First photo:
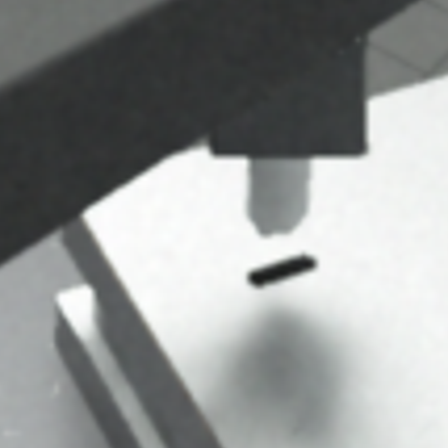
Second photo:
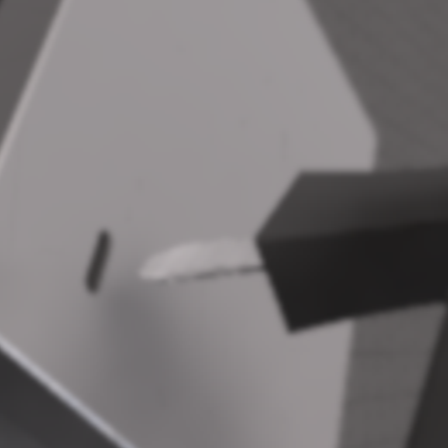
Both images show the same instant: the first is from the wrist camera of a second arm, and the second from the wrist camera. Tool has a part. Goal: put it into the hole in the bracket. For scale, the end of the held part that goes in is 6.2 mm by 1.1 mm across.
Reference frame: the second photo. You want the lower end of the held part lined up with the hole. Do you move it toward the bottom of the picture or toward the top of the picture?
Up
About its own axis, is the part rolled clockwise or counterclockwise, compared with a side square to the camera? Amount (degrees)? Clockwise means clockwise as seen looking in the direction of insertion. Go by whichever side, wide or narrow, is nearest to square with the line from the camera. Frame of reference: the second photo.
Counterclockwise, 30.0 degrees
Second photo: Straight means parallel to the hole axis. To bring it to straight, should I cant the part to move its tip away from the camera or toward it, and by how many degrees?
Tip toward the camera, 2.5°
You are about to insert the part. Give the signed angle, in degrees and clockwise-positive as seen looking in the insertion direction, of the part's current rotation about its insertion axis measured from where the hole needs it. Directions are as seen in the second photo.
+23.6°
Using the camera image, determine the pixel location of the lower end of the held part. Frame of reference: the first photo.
[274, 235]
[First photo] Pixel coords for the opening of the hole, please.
[281, 270]
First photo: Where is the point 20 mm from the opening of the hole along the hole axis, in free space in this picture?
[305, 122]
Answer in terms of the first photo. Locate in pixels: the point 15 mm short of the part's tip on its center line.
[283, 122]
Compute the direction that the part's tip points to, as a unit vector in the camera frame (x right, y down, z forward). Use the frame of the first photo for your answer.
[-0.01, 0.73, 0.69]
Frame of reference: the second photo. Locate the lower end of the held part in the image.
[146, 266]
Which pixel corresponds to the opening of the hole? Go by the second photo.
[99, 261]
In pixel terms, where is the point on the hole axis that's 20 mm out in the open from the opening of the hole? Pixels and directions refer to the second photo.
[281, 235]
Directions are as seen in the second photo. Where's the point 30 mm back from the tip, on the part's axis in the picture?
[425, 235]
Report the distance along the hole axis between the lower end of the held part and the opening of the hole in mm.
5.6 mm
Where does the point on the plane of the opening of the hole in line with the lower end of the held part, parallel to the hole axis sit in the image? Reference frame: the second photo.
[95, 273]
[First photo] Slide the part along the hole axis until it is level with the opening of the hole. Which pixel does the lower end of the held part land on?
[268, 275]
